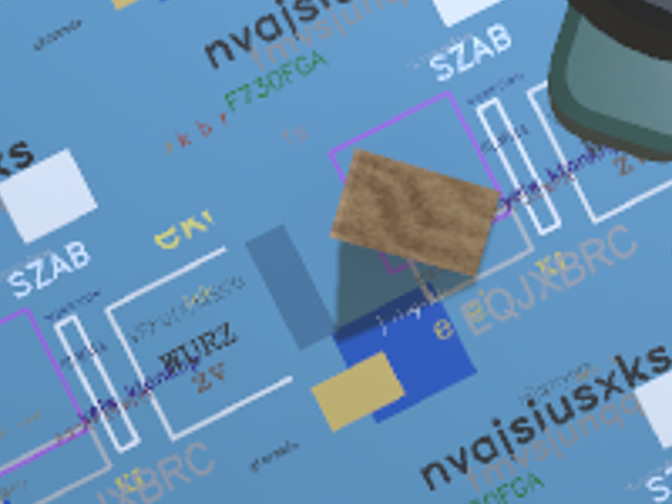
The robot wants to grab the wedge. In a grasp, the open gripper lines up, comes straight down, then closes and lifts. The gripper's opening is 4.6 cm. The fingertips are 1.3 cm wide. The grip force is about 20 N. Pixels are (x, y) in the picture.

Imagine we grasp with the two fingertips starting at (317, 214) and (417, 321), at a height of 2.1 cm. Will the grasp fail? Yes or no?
Yes
